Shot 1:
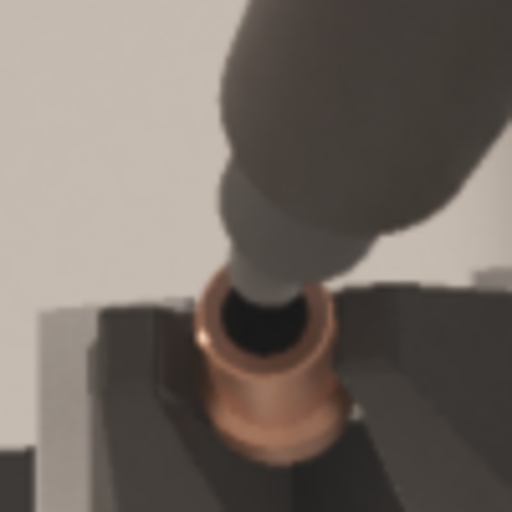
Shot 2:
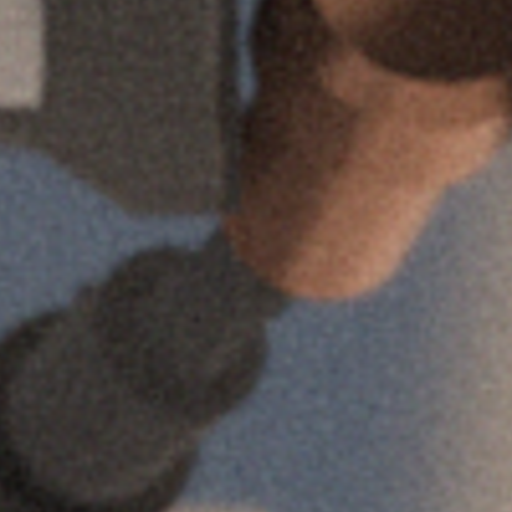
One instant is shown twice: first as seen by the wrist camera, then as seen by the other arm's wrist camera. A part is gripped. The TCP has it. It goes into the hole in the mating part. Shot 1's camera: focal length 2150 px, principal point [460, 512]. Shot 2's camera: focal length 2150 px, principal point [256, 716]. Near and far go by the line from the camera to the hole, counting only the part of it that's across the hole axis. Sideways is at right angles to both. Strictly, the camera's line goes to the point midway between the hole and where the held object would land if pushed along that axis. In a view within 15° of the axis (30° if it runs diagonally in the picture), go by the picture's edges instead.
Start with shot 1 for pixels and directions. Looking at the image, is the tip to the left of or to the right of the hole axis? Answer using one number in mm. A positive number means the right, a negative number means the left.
0.9

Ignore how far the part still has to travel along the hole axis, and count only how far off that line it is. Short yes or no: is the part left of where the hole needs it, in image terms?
No

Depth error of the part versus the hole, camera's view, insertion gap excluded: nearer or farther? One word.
farther

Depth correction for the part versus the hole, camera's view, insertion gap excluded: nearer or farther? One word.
nearer
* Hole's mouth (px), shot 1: [264, 314]
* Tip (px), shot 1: [266, 267]
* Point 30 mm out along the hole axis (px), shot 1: [238, 182]
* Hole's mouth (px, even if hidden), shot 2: [315, 207]
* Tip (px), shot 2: [274, 246]
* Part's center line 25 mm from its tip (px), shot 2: [122, 389]
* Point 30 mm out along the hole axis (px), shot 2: [220, 401]
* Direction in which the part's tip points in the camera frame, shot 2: [0.42, -0.21, -0.88]
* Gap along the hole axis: 8.0 mm
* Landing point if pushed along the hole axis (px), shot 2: [303, 184]
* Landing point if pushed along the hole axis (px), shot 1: [272, 298]
